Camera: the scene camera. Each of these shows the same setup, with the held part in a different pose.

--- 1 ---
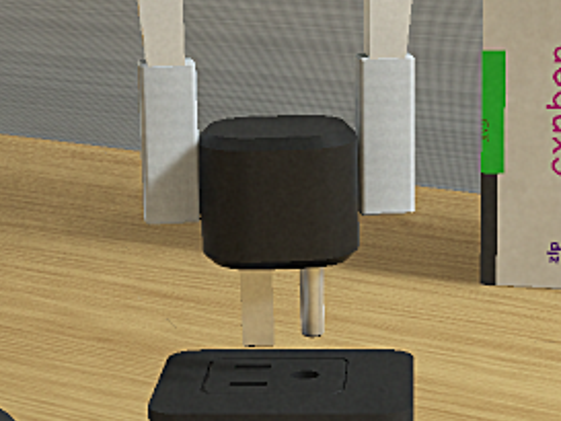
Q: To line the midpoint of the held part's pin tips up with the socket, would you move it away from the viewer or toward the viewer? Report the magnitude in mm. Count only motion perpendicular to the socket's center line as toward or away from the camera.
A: toward, 0.9 mm
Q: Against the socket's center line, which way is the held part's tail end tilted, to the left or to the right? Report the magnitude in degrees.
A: left, 1°

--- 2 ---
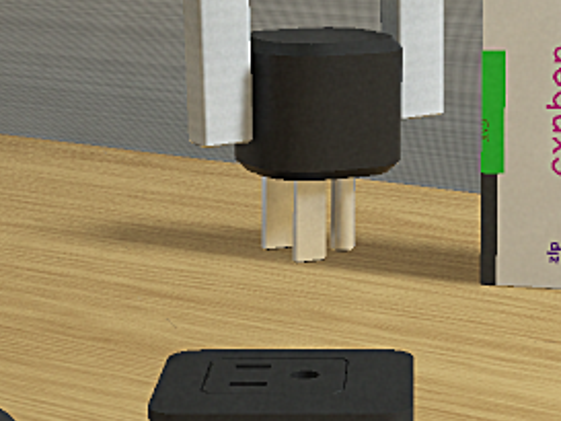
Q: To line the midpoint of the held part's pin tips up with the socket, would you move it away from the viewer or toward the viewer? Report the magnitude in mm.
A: away, 0.7 mm
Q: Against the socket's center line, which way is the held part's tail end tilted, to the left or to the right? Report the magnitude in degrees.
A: right, 2°

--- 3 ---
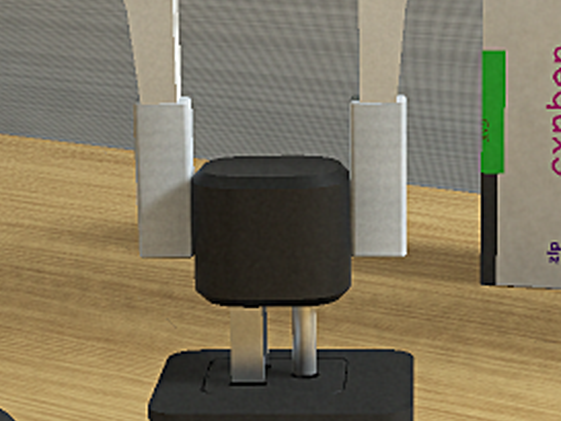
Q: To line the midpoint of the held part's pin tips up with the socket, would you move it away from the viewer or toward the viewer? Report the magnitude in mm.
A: 0.0 mm
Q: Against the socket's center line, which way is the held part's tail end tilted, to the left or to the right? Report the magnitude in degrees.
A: 0°

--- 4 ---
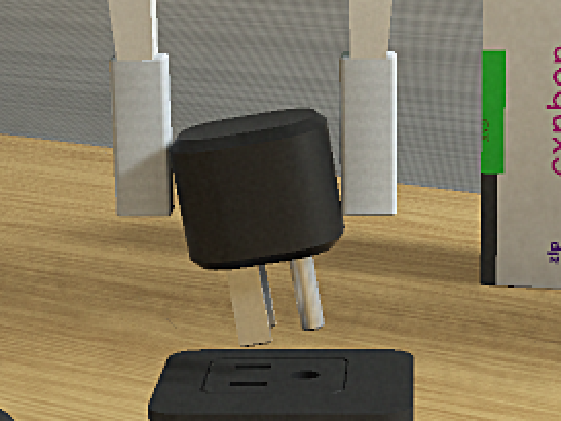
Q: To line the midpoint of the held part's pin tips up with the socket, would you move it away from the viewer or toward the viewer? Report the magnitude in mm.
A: away, 0.4 mm
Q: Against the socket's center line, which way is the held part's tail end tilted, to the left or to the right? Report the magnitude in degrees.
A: left, 9°

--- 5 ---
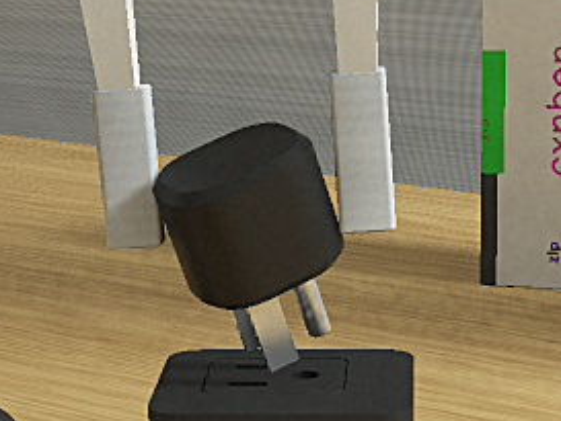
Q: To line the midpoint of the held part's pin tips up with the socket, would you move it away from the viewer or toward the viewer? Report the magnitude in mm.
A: away, 0.2 mm
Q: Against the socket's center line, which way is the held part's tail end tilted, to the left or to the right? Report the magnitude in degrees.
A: left, 16°

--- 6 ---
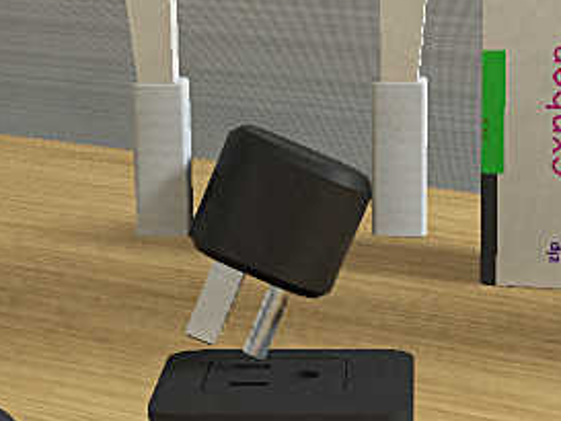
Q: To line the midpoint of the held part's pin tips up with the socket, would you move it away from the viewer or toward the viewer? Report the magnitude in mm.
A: toward, 5.2 mm
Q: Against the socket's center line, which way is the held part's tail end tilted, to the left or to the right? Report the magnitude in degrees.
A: right, 24°
